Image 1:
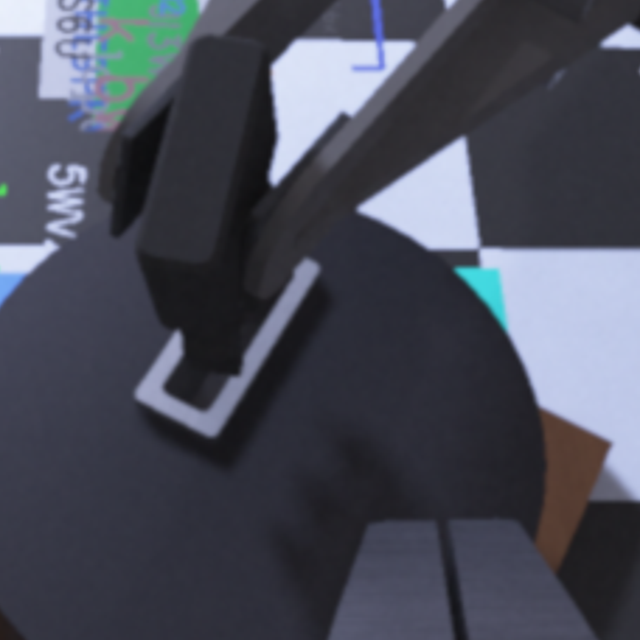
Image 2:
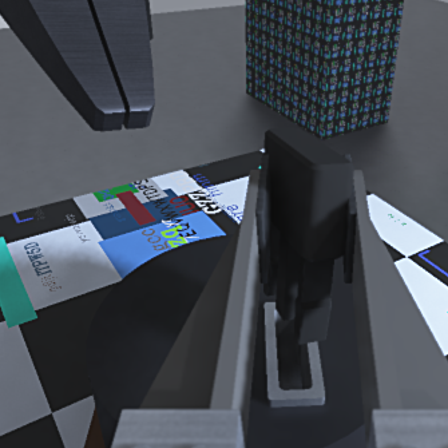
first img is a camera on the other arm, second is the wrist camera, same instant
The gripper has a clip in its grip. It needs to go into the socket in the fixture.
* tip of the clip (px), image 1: (234, 293)
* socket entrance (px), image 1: (230, 329)
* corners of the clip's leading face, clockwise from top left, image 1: (228, 212), (277, 220), (240, 378), (189, 369)
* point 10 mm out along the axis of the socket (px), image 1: (233, 297)
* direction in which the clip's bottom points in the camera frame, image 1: [0.05, 0.42, 0.91]
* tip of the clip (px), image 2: (292, 313)
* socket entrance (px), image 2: (292, 345)
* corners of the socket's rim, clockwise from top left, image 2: (274, 308), (302, 307), (313, 389), (279, 390)
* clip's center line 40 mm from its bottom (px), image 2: (304, 172)
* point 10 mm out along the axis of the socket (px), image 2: (293, 319)
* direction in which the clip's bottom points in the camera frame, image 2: [-0.08, 0.93, 0.36]
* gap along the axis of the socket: 11.8 mm
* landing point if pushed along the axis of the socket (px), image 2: (291, 345)
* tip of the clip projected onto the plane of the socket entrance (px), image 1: (230, 330)

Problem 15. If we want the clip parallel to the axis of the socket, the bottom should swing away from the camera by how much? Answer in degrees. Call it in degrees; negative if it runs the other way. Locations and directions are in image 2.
11

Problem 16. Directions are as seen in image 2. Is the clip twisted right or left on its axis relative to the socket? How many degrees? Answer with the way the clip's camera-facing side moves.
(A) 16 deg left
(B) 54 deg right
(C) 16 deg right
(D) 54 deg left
C

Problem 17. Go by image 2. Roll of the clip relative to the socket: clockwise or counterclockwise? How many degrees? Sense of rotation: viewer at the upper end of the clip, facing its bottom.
counterclockwise, 16 deg

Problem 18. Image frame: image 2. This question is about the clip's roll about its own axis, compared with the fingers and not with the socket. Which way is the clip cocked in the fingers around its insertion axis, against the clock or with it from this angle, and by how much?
Against the clock, 22°

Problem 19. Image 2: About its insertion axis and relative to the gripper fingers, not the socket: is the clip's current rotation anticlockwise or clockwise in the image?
anticlockwise

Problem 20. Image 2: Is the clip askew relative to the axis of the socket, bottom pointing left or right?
left

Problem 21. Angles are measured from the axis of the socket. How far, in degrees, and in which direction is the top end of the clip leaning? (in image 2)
2° to the right

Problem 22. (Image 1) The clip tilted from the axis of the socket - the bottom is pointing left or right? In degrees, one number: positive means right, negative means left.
7

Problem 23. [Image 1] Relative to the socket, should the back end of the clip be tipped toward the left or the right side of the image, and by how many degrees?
Toward the right side, 7 degrees
